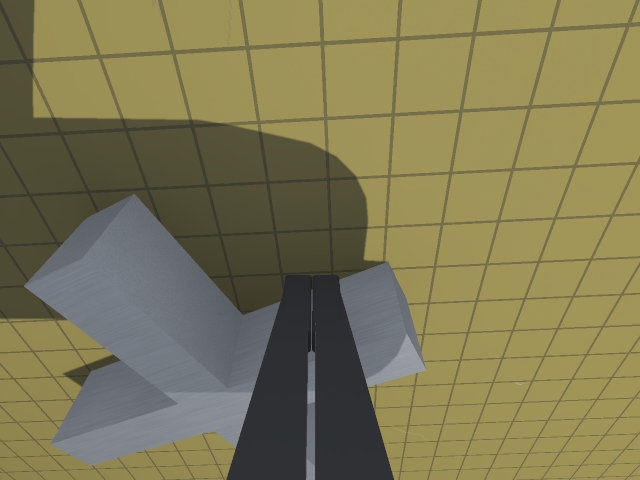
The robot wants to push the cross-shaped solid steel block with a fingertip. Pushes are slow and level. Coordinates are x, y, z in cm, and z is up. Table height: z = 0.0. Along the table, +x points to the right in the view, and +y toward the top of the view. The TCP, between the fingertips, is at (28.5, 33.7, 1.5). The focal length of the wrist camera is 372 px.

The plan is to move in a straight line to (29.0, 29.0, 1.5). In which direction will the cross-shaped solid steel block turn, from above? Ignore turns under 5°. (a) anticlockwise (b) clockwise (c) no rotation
b

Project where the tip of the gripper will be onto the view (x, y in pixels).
(327, 377)

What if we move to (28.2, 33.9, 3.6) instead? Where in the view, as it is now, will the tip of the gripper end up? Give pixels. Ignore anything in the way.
(301, 334)
